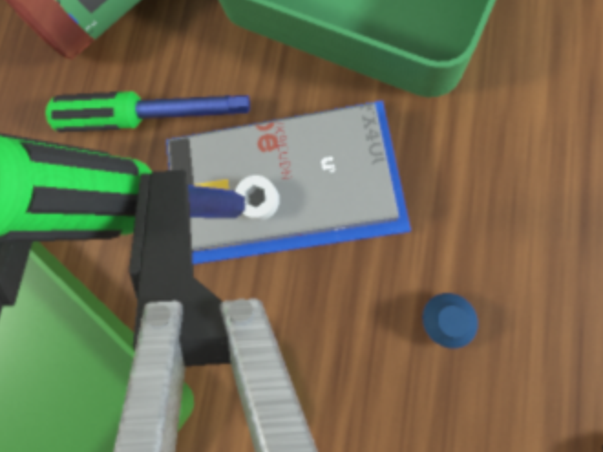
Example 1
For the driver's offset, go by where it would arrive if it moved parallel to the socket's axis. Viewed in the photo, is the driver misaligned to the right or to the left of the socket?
Right
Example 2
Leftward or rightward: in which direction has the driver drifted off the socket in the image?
Rightward
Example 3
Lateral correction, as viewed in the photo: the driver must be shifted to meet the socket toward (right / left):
Left
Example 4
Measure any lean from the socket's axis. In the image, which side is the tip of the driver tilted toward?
Right
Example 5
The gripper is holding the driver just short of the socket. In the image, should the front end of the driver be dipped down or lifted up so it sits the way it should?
down
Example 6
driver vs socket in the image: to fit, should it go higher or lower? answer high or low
high
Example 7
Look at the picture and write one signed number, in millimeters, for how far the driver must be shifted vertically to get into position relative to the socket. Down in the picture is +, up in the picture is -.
-11.7 mm
